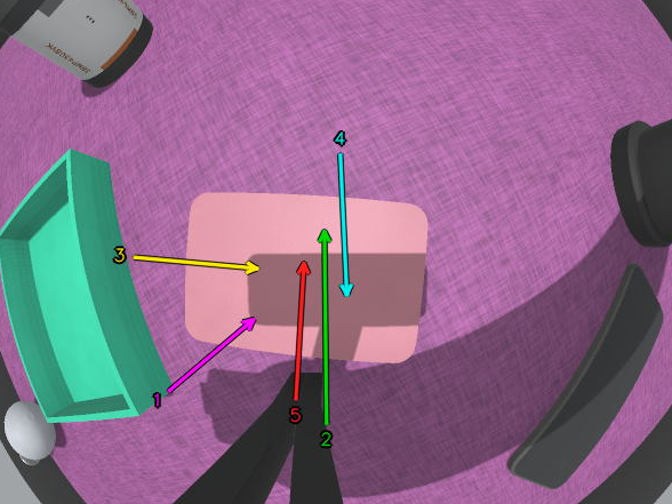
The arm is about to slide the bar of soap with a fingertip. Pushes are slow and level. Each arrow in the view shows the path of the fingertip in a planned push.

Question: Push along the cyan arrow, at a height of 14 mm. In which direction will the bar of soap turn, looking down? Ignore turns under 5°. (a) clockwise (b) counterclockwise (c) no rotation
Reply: a
